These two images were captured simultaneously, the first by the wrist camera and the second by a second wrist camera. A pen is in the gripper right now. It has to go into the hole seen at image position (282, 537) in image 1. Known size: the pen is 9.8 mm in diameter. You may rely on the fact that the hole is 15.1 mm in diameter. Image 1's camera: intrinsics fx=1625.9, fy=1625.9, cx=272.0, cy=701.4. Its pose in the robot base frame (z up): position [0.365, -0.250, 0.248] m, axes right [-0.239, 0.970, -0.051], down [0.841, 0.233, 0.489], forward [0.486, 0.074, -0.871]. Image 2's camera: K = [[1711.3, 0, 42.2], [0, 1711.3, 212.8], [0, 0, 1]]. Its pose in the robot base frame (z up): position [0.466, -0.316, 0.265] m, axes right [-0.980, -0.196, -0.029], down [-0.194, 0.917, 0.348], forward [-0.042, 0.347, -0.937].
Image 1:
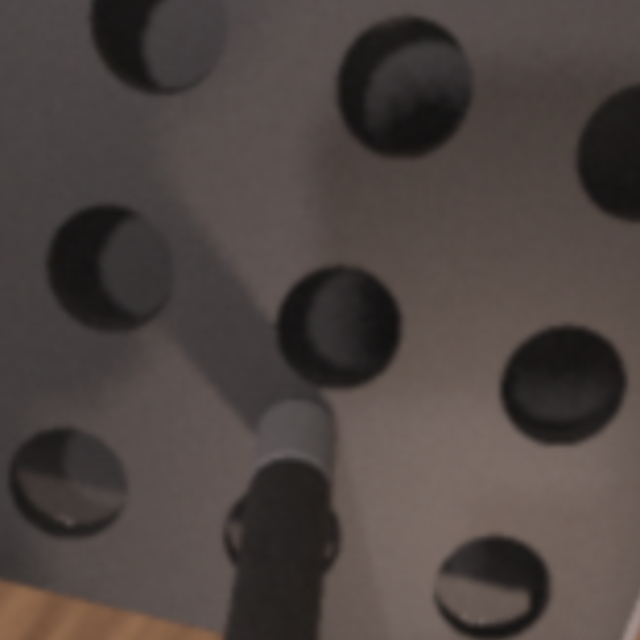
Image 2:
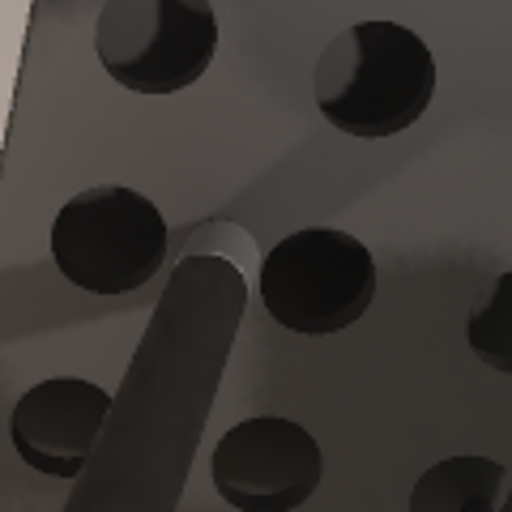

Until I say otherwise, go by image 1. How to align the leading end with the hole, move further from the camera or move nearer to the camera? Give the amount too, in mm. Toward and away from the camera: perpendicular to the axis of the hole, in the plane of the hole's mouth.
further, 14.7 mm
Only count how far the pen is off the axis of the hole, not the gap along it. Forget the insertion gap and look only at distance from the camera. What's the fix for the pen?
Move it away from the camera.
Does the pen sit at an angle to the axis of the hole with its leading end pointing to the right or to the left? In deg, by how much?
right, 1 degree
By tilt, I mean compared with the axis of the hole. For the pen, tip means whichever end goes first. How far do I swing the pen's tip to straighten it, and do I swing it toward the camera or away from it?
12°, away from the camera
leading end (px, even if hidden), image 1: x=298, y=430
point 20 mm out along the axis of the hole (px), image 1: x=274, y=606
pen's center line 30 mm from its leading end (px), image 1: x=279, y=578
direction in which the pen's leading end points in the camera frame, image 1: [0.08, -0.66, 0.75]
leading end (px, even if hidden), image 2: x=222, y=253
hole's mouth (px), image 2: x=109, y=240
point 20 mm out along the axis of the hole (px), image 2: x=110, y=301
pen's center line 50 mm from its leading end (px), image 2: x=155, y=420
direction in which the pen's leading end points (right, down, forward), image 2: [0.23, -0.32, 0.92]
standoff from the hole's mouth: 0.9 mm
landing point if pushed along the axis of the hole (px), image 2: x=222, y=250
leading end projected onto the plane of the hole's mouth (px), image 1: x=298, y=428
